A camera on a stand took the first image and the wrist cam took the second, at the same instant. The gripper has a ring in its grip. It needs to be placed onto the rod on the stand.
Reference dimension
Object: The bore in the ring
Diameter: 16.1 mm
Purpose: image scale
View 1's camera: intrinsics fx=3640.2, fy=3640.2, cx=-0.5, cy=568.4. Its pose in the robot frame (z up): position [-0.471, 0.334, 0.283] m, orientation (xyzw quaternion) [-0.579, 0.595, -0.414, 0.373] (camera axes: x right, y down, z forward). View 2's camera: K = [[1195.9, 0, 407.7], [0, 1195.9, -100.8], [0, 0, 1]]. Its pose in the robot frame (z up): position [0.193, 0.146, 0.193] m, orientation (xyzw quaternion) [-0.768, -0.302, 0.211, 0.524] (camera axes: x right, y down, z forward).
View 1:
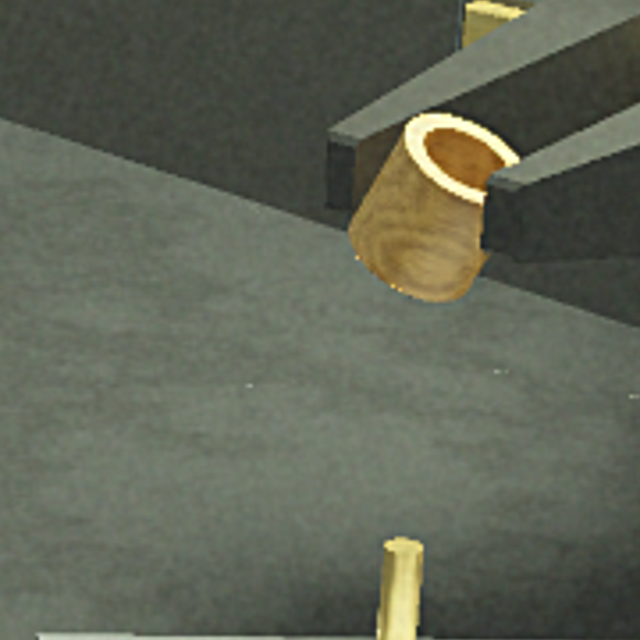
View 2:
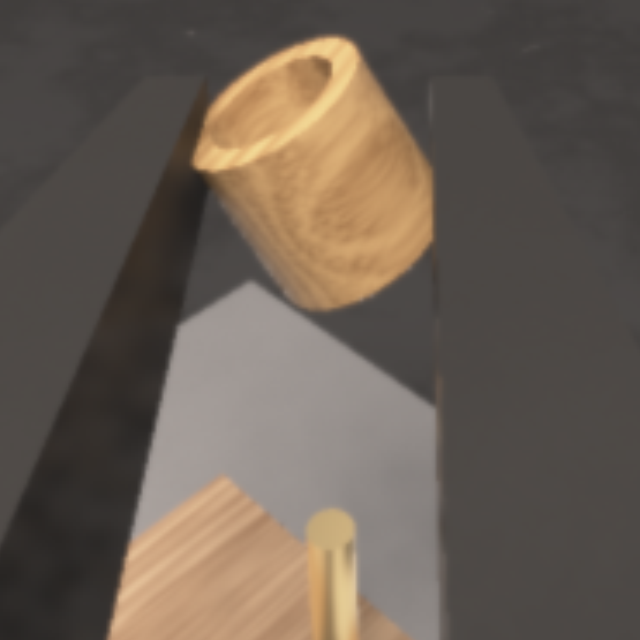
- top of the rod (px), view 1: [404, 546]
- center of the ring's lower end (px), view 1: [408, 256]
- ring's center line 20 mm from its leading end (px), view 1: [463, 166]
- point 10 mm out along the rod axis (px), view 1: [408, 491]
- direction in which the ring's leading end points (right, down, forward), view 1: [-0.37, 0.68, 0.63]
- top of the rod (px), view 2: [330, 529]
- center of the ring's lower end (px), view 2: [364, 237]
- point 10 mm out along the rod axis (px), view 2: [328, 473]
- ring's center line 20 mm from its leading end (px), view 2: [278, 111]
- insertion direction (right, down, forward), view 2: [0.01, 0.93, 0.36]
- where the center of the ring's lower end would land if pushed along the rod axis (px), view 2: [371, 544]
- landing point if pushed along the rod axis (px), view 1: [386, 533]
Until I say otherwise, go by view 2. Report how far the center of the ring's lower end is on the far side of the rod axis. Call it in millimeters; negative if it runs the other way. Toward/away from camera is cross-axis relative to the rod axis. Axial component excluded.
-3
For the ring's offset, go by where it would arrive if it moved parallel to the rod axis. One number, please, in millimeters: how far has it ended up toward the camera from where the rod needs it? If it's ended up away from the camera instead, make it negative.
+3 mm
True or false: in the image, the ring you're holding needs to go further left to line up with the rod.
True
